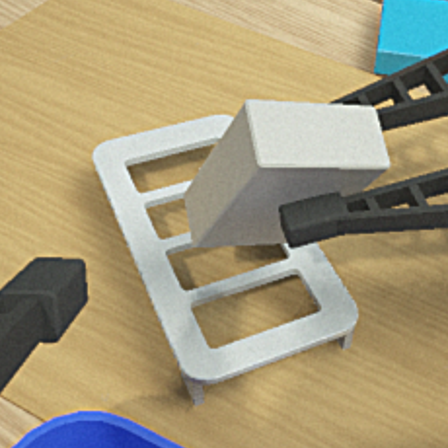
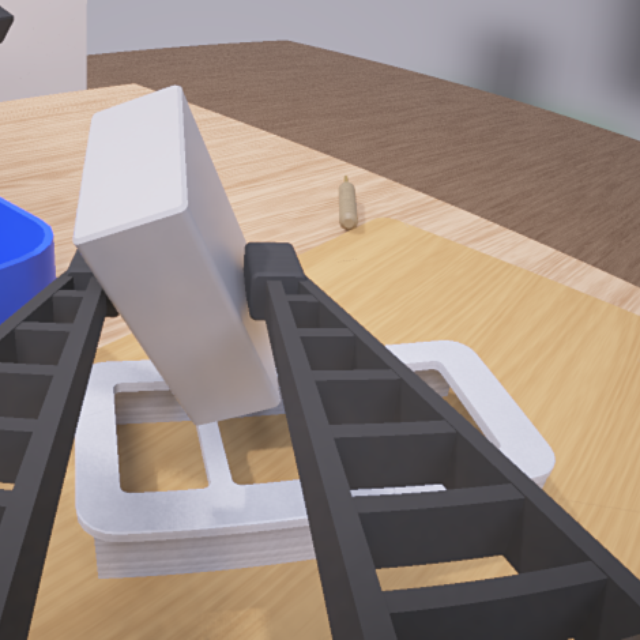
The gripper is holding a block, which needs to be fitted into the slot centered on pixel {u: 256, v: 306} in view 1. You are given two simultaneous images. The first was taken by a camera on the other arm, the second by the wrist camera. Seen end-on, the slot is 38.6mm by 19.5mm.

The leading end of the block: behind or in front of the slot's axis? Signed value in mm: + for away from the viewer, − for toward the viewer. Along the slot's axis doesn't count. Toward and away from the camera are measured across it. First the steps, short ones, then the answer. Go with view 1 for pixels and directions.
View 1: leading end at (245, 218), slot at (256, 306)
View 2: leading end at (229, 345), slot at (157, 431)
Let g be the gap along the axis, d the offset away from view 1's camera, and s the offset to the right in view 1
s ≈ -3.6 mm
In view 1 it looks 26.8 mm out along the axis: 0.6 g + 0.8 d + 0.01 s = 26.8
In view 2 it looks 18.2 mm out along the axis: 0.74 g - 0.2 d - 0.64 s = 18.2
Solving: g = 25.4 mm, d = 14.5 mm
=> 14.5
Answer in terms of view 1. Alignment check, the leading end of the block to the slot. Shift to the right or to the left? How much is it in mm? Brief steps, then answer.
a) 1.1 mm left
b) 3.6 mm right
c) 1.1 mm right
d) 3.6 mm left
Leading end at (245, 218), slot at (256, 306)
Gap along the axis ≈ 25.4 mm
Pushed straight in, it lands at (245, 271)
Its miss has a component of 11.1 px to the left
Scale that way ≈ 3.09 px/mm
Offset = 11.1 / 3.09 = 3.6 mm
=> b
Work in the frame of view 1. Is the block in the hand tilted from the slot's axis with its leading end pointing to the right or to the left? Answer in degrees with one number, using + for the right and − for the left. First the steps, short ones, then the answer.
Leading end at (245, 218)
50 mm back along its center line: (317, 138)
If it were straight, that would be at (245, 81)
The difference has a component of 71.4 px to the right
At about 4.01 px/mm, that's 71.4 / 4.01 = 17.8 mm
Its rear end leans asin(17.8 / 50) = 21° that way, so its leading end points to the left
=> -21
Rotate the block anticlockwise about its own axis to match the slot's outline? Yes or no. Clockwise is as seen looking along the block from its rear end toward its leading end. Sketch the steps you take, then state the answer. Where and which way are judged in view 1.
Across its leading end, its midline runs from (240, 193) to (250, 243)
Matched to the slot, that would run from (237, 193) to (254, 243)
So it's rolled about 8° clockwise
=> Yes
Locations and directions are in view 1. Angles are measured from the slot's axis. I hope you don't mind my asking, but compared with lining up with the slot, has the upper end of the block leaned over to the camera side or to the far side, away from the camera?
Camera side
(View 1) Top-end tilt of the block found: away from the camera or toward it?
The top end is tilted 18° toward the camera.
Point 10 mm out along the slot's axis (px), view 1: (256, 287)
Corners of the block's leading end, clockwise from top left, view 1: (184, 194), (292, 192), (303, 241), (193, 246)
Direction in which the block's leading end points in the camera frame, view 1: [-0.43, 0.36, 0.83]
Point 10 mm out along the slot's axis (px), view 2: (158, 398)
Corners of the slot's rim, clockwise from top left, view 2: (112, 383), (188, 379), (212, 488), (120, 493)
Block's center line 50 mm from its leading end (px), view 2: (136, 163)
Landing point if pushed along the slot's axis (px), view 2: (222, 434)
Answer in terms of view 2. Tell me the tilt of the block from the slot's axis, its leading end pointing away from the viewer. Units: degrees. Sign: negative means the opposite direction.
17
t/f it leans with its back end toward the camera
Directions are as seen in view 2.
true
